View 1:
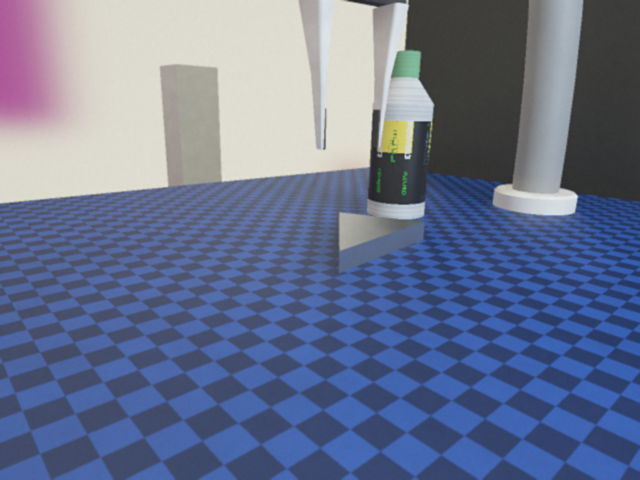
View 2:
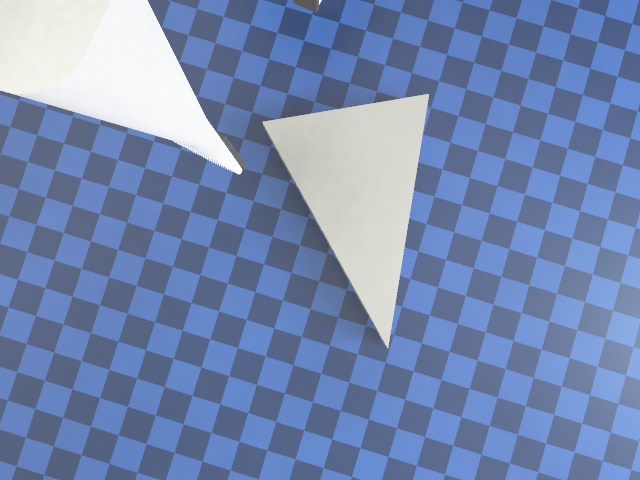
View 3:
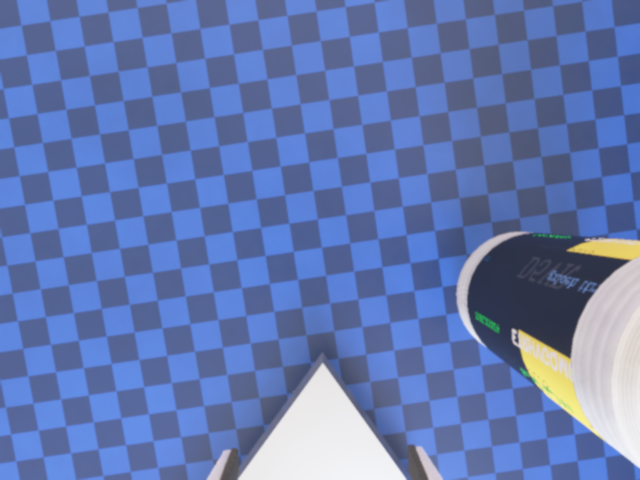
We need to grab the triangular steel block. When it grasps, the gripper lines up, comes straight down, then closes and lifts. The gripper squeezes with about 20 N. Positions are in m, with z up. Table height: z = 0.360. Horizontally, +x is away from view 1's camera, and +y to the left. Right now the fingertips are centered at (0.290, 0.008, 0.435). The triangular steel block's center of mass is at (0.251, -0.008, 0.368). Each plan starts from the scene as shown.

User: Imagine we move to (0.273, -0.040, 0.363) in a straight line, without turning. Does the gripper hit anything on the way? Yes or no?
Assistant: Yes

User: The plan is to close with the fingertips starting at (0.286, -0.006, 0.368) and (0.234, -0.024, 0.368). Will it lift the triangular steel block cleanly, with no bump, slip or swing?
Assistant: No

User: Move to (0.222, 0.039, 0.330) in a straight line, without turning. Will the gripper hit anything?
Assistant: Yes.
